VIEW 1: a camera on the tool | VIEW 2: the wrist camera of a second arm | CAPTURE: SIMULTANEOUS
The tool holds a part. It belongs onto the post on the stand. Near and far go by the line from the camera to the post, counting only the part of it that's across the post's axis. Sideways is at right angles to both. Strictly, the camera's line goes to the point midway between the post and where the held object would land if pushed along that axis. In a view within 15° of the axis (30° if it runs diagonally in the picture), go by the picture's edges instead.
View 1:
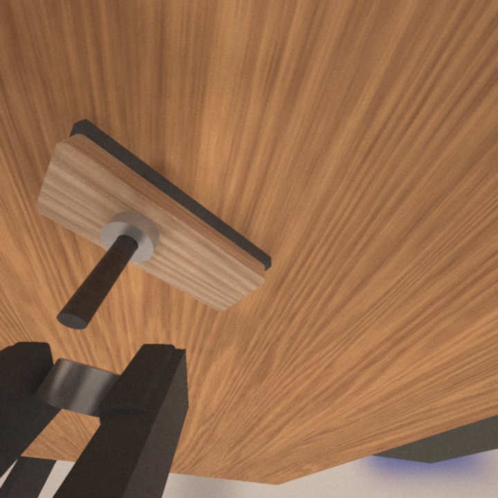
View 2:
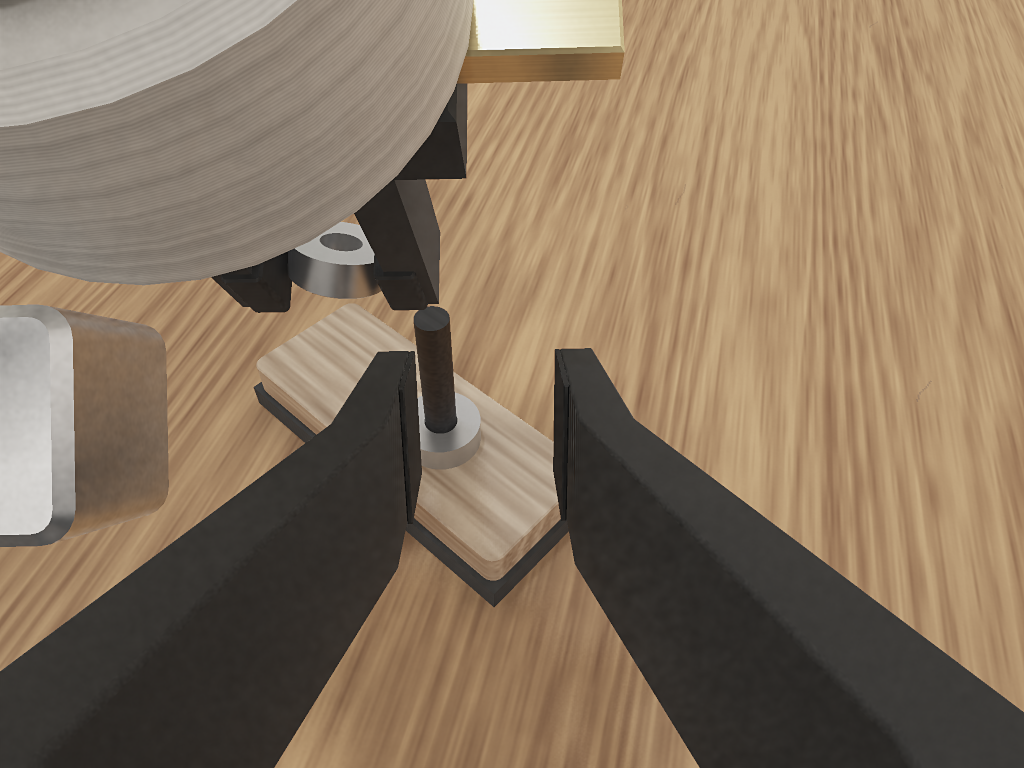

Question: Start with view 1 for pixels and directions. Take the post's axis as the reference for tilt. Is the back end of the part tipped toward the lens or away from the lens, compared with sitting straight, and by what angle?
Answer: Away from the lens, 18°
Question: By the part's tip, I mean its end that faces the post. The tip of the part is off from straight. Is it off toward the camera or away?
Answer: toward
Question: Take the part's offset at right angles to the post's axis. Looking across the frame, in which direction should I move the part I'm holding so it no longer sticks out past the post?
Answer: To the left.
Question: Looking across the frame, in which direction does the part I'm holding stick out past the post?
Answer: To the right.
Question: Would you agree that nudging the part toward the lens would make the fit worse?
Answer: Yes
